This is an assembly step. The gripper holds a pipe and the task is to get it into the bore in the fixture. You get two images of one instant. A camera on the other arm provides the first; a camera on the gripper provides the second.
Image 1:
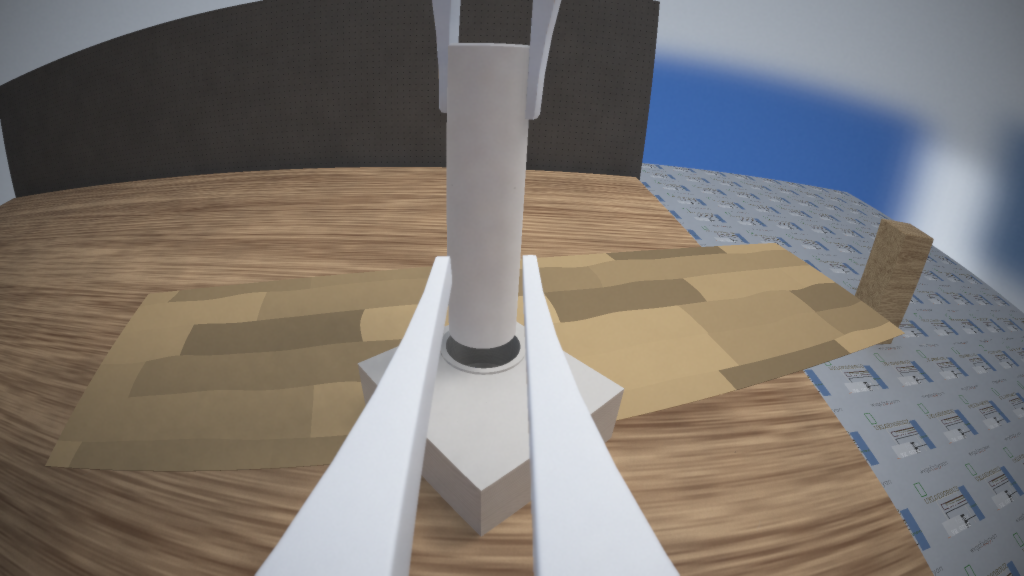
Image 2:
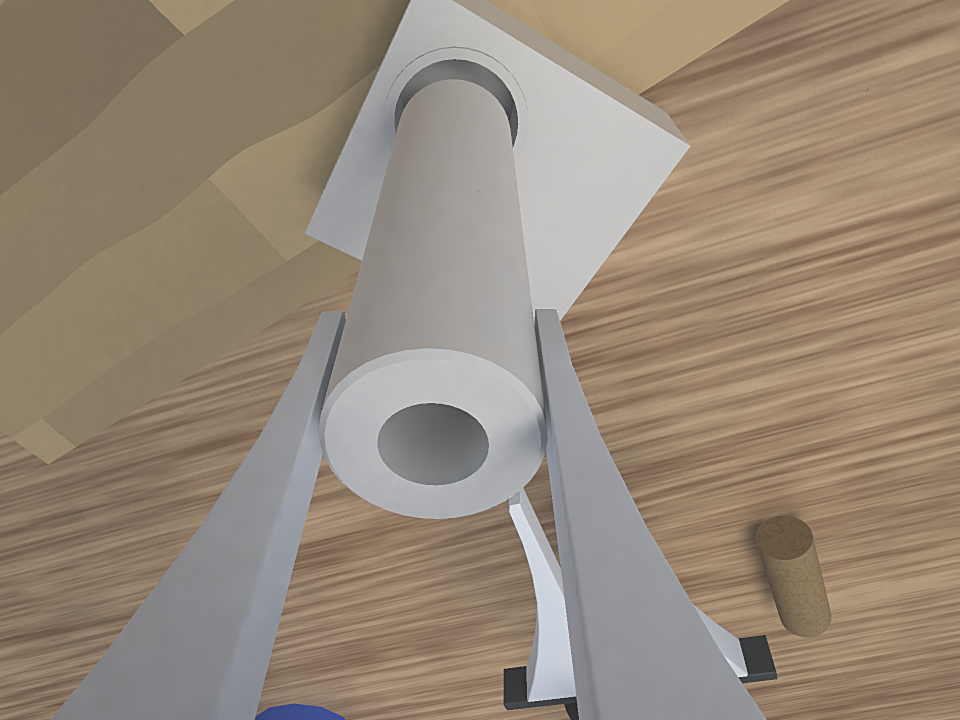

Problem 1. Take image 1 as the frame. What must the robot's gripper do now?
It's lined up and straight, so slide it straight in.
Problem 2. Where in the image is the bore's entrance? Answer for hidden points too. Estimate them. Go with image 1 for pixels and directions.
(483, 344)
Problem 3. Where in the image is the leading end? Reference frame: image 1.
(482, 328)
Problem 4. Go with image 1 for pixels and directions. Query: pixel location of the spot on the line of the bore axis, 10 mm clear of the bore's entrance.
(483, 328)
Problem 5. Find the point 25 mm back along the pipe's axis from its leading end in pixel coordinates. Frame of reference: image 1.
(483, 284)
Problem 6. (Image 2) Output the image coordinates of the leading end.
(454, 137)
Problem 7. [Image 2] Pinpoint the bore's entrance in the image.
(456, 124)
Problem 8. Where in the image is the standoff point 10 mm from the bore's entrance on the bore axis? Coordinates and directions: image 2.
(455, 135)
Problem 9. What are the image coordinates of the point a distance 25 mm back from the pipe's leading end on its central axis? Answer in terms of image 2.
(452, 169)
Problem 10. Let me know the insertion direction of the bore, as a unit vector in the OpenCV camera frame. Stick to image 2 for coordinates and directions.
[-0.01, -0.59, 0.81]
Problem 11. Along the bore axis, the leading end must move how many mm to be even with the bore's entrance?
10.3 mm
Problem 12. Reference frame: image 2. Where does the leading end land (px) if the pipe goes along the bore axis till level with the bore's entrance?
(455, 126)
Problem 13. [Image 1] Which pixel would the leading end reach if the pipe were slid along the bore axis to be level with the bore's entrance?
(482, 345)
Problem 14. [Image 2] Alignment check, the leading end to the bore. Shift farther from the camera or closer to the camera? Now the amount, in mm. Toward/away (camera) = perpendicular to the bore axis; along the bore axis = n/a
0.6 mm closer
